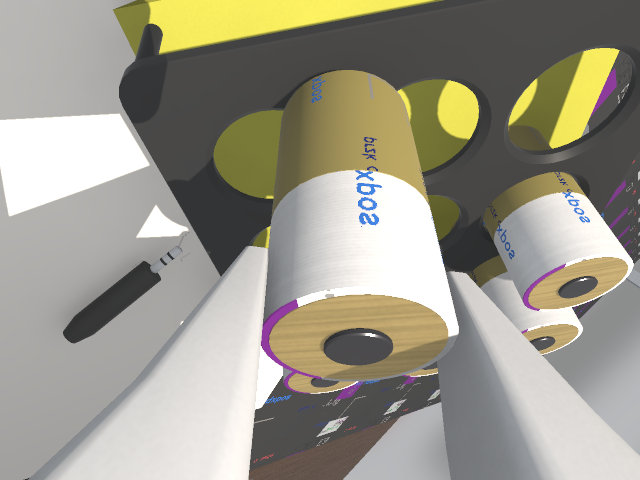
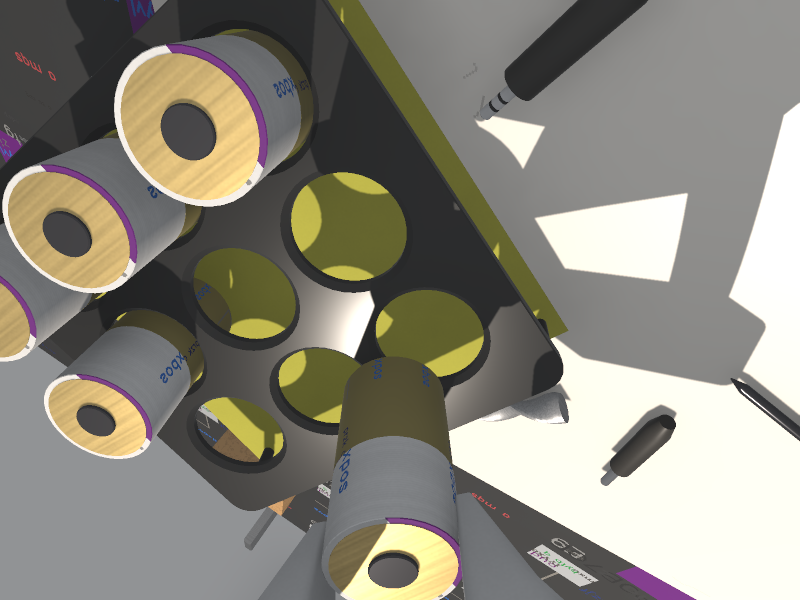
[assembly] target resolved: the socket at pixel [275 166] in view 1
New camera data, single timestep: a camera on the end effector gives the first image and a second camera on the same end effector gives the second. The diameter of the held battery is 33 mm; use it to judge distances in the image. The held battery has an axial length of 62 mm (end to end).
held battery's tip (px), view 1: [344, 129]
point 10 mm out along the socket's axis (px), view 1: [277, 190]
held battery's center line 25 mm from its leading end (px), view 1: [348, 195]
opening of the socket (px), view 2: [428, 341]
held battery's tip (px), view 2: [393, 397]
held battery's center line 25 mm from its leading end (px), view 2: [393, 452]
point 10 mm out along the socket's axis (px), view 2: [425, 360]
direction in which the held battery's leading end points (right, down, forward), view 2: [0.00, -0.47, 0.88]
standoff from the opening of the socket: 3.4 mm
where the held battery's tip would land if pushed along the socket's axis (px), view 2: [395, 390]
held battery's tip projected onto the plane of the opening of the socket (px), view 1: [342, 121]

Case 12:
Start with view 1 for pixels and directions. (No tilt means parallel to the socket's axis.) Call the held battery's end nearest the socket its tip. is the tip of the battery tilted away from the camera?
yes

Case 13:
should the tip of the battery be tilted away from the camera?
no

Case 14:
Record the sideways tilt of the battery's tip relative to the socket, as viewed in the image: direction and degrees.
Right, 6.9°

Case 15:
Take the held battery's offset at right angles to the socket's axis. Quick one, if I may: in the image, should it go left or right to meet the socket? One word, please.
left

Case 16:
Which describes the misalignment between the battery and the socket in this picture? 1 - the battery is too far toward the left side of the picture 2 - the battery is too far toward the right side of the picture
2

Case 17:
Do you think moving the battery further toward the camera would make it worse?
Yes

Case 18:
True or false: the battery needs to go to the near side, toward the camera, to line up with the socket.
False
